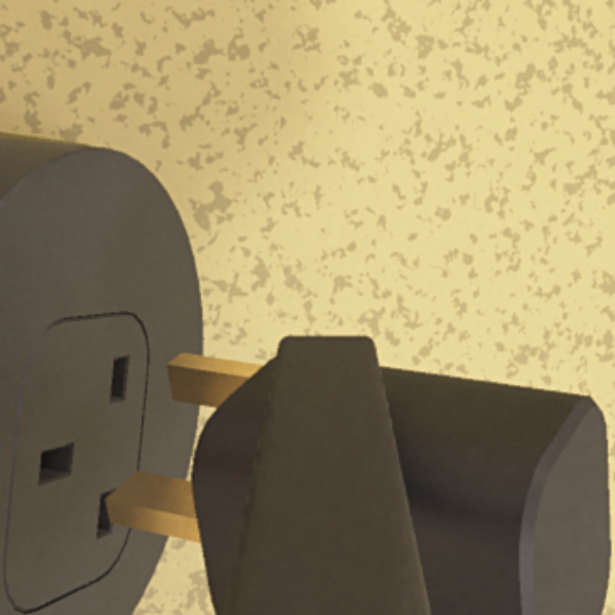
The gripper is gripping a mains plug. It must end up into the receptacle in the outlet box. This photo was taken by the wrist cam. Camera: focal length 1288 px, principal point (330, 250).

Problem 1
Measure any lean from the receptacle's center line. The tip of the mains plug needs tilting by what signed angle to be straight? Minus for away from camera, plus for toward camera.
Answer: +9°
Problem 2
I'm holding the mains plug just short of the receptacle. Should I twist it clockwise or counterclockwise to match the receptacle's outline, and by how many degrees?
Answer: Clockwise, 23 degrees.
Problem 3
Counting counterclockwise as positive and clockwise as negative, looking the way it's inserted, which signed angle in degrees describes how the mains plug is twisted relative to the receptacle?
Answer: 23°
